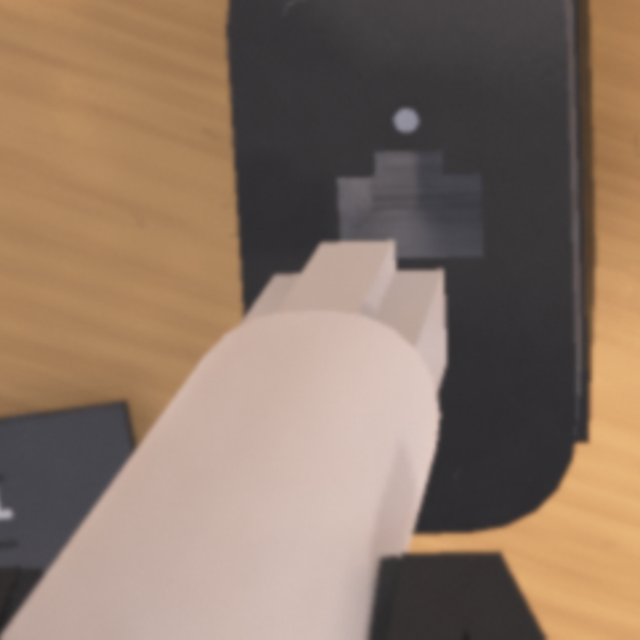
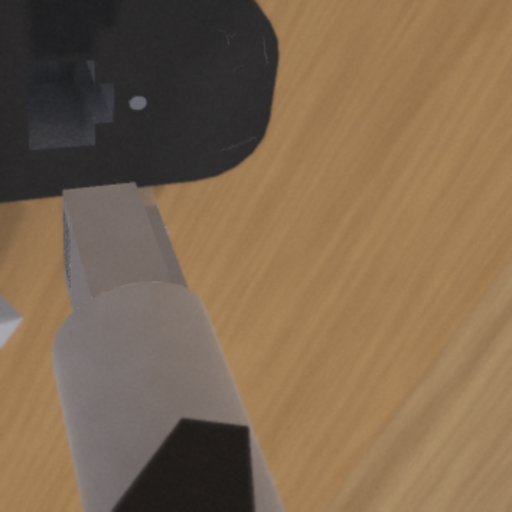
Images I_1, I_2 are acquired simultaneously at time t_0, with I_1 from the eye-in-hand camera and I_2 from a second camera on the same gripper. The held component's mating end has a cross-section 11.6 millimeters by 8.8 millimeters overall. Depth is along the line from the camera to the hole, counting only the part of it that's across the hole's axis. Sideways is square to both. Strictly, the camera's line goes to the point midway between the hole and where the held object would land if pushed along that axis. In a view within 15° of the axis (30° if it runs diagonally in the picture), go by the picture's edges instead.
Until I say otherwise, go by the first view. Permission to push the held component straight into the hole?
Yes. It's lined up and straight, so guide it straight in.
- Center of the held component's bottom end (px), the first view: (362, 316)
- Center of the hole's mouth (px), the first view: (411, 217)
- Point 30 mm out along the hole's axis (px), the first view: (343, 356)
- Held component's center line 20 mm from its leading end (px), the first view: (297, 451)
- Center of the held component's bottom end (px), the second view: (98, 229)
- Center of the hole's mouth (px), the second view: (61, 105)
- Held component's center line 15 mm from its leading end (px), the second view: (131, 337)
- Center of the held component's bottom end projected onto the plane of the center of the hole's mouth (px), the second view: (61, 105)
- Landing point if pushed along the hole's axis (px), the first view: (410, 217)

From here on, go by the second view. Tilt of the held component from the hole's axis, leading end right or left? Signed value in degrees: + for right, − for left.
0
